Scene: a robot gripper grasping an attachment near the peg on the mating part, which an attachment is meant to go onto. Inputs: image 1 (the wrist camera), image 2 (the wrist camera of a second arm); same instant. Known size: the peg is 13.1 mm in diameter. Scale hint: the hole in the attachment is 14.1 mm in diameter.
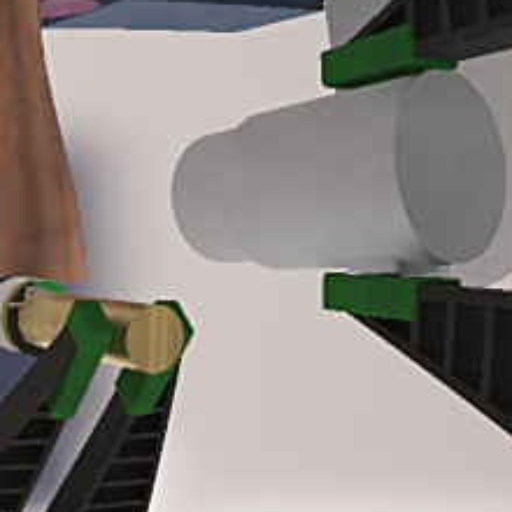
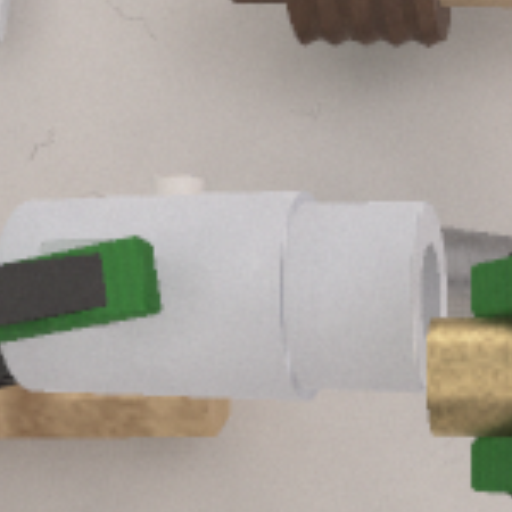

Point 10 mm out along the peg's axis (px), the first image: (183, 344)

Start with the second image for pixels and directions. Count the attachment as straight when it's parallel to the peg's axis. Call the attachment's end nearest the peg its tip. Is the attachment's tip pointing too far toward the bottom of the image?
Yes

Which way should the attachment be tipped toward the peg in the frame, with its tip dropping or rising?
rising
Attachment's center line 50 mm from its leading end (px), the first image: (413, 171)
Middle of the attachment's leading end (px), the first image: (221, 198)
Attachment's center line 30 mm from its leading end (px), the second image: (220, 295)
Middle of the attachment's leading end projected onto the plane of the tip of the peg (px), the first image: (210, 198)
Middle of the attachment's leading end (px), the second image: (431, 297)
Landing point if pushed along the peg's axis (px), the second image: (459, 297)

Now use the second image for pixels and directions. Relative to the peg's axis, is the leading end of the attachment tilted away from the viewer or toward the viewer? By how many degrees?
Toward, 3°

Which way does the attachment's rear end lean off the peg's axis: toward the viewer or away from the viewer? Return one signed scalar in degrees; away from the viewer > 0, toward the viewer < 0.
+3
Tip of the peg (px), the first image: (155, 339)
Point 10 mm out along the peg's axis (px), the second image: (348, 376)
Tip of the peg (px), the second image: (433, 376)

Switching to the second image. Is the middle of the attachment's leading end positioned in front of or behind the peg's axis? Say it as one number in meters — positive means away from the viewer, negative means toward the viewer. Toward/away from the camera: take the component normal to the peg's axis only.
+0.0280

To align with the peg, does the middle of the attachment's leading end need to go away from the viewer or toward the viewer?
Toward

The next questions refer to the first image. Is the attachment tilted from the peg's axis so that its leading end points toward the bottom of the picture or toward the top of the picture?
Down

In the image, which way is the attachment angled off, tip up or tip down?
Tip down
